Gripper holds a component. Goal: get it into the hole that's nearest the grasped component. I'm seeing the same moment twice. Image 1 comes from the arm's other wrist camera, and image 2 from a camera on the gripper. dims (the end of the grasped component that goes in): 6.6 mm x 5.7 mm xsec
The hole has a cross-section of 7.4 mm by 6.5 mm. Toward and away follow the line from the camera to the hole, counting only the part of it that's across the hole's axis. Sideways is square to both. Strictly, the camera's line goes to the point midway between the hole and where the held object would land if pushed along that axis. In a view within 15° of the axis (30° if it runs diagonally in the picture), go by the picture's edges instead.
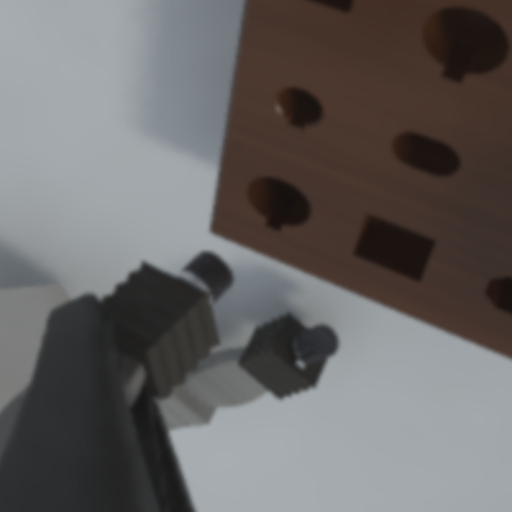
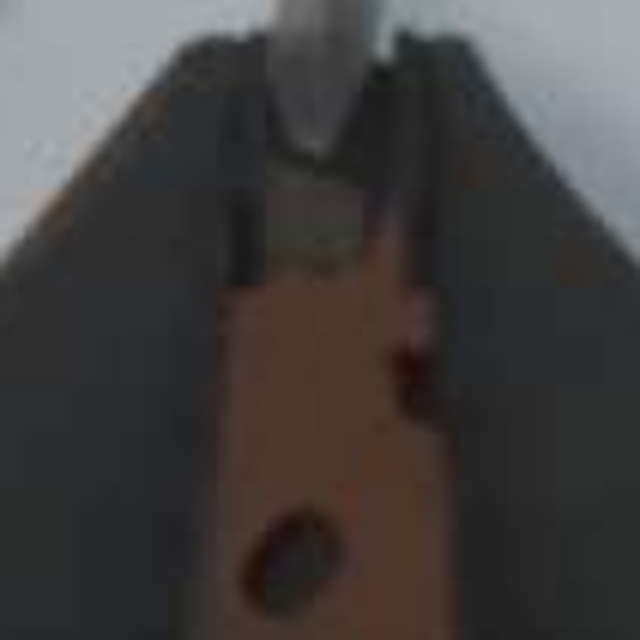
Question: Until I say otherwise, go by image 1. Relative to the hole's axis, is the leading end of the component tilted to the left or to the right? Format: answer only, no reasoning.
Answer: right

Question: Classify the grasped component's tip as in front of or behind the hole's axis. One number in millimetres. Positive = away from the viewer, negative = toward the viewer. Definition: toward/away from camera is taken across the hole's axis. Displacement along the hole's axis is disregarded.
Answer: +6

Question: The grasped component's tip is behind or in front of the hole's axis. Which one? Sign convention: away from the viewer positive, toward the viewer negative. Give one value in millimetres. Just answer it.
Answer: +6

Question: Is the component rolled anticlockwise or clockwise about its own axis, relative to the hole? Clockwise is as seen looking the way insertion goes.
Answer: anticlockwise
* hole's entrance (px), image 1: (299, 107)
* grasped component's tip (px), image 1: (216, 268)
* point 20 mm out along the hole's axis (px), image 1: (242, 212)
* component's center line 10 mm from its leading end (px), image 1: (164, 318)
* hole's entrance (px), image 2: (434, 384)
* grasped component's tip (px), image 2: (329, 240)
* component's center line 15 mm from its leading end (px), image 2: (329, 129)
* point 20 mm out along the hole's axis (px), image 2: (395, 313)
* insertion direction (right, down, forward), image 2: [0.18, 0.39, 0.90]
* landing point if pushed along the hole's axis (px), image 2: (385, 336)
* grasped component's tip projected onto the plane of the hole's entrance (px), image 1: (289, 132)

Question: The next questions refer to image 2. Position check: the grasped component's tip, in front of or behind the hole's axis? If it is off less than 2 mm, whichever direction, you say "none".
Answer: behind
